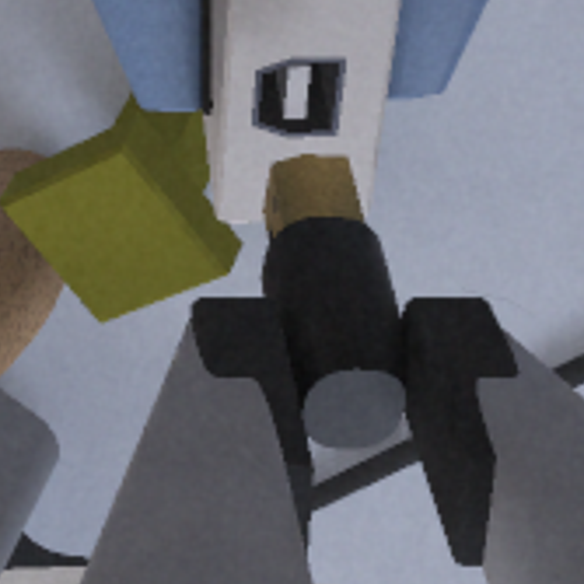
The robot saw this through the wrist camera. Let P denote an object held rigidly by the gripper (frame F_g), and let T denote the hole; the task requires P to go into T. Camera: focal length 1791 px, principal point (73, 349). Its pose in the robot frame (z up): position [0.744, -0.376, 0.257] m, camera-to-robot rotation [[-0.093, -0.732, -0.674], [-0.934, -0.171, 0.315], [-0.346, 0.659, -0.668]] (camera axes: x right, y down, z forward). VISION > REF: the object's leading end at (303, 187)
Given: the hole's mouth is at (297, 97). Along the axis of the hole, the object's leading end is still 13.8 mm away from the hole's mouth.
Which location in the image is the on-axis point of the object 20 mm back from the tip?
(332, 318)
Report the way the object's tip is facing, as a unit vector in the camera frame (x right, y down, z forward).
[-0.03, -0.65, 0.76]
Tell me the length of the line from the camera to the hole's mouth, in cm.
18.7 cm
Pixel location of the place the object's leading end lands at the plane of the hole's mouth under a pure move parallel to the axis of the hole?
(288, 105)
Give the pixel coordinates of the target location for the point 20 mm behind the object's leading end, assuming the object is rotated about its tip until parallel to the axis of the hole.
(328, 323)
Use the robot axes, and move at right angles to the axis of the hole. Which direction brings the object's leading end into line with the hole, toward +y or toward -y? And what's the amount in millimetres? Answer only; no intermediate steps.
0.9 mm -y
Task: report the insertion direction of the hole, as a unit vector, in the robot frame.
[0.00, 0.36, -0.93]
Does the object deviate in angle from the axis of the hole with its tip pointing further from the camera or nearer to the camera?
further
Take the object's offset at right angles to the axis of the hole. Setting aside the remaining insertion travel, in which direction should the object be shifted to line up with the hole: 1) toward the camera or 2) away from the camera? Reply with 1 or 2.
1
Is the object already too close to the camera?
No
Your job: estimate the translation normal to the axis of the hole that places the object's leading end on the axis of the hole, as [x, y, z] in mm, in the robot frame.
[0.8, -0.9, -0.3]
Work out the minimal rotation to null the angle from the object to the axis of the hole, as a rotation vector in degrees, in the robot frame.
[-1, -2, -1]
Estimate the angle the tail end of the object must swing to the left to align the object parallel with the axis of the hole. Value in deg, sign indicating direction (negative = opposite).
1
